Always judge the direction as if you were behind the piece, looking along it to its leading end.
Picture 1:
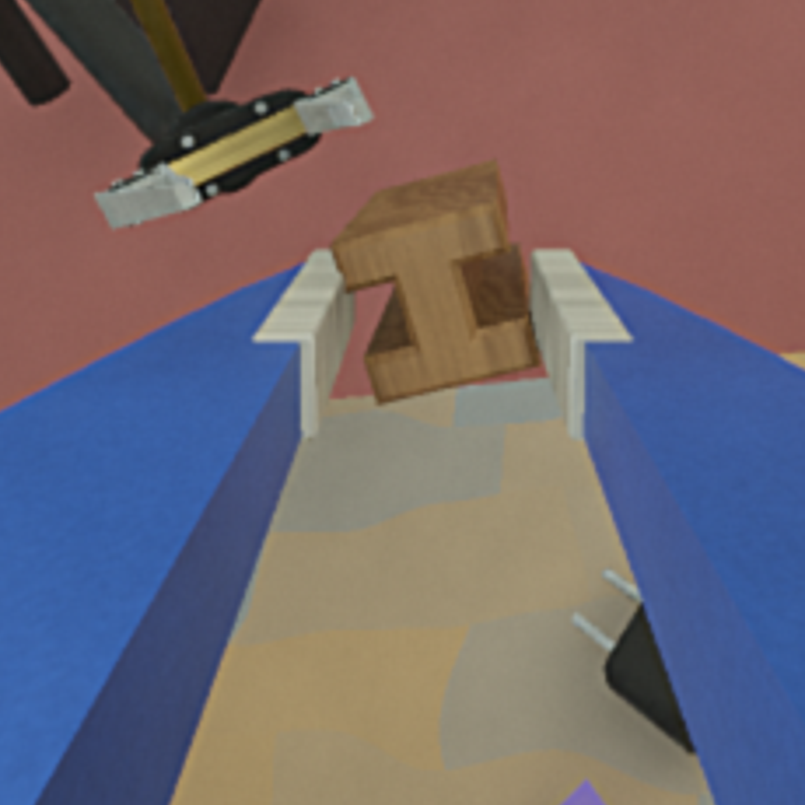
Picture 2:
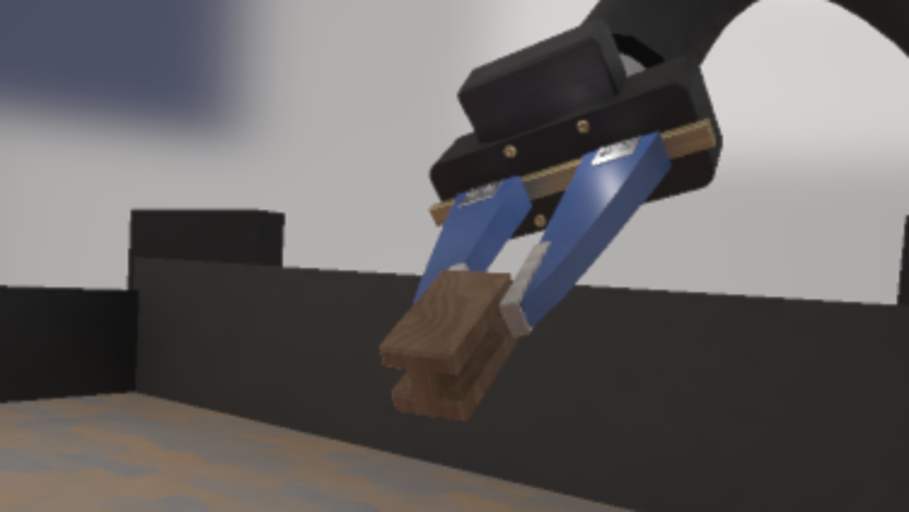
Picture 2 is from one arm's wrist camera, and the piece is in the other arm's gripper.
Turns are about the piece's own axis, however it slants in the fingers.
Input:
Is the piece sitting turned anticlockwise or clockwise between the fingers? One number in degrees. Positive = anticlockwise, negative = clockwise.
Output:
16
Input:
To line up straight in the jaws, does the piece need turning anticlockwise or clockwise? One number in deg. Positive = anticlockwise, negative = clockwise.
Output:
-16
